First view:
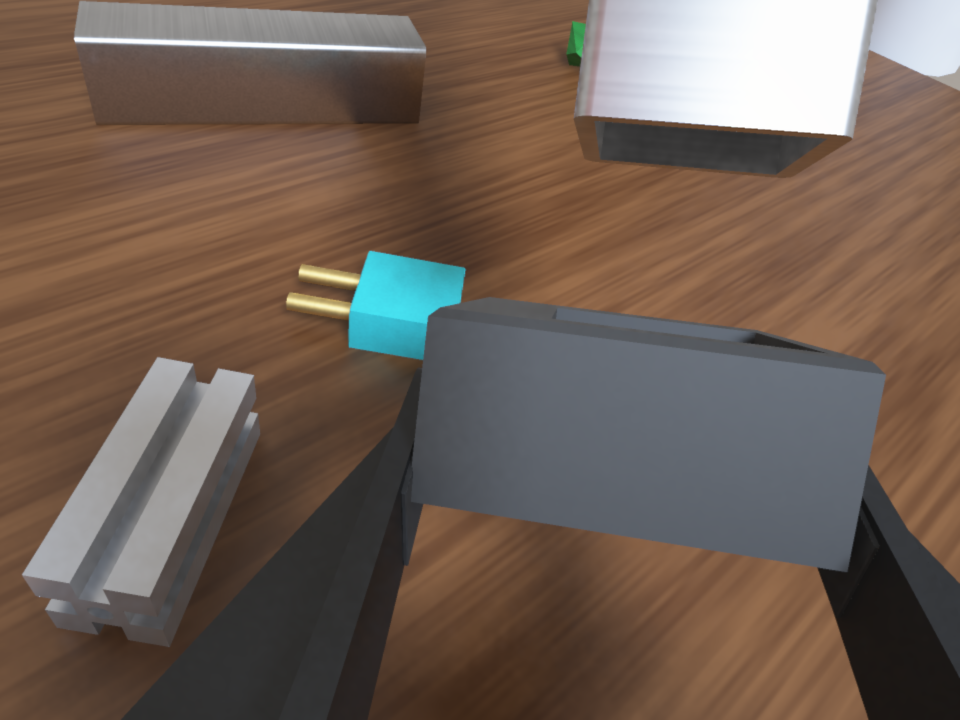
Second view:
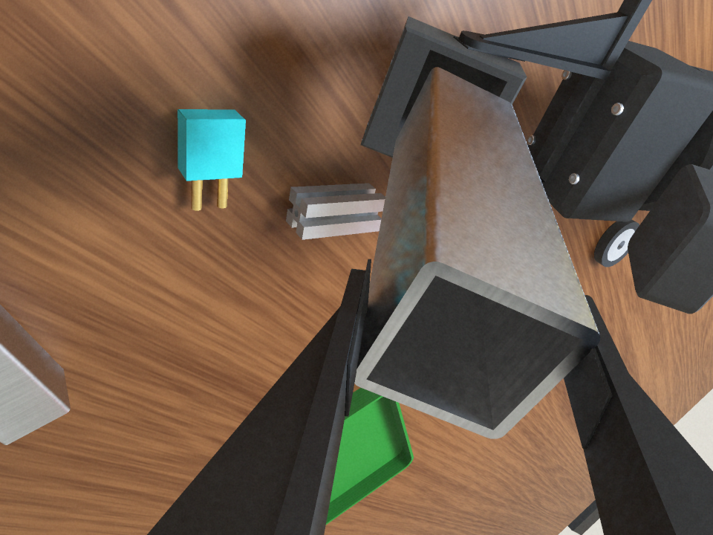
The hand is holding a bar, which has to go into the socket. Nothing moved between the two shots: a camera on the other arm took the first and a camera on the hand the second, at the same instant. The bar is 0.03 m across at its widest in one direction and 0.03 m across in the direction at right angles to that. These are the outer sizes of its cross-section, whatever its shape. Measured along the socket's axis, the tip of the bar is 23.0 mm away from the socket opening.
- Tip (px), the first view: (695, 150)
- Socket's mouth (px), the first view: (668, 326)
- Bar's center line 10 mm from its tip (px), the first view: (707, 70)
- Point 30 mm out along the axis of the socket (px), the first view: (703, 94)
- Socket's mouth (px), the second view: (450, 105)
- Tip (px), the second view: (452, 125)
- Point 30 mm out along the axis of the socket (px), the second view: (452, 133)
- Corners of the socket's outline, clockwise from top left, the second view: (430, 49), (507, 81), (468, 155), (397, 126)
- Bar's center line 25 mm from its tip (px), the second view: (453, 154)
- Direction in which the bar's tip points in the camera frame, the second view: [0.13, -0.57, 0.81]
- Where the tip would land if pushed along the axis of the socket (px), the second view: (450, 105)
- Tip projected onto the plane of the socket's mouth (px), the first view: (668, 326)
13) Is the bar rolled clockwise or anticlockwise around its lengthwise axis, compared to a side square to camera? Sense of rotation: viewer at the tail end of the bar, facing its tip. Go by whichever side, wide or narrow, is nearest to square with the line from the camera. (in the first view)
Anticlockwise
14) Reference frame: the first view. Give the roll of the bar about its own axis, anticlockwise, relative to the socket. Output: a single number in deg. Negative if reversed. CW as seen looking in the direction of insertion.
-4
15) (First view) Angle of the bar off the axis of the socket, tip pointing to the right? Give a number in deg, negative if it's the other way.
0
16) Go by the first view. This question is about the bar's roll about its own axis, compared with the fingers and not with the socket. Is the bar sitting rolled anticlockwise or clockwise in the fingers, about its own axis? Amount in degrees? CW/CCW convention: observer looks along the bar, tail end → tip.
21 deg clockwise
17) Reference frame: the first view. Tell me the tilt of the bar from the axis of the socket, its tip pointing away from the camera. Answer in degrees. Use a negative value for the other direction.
0
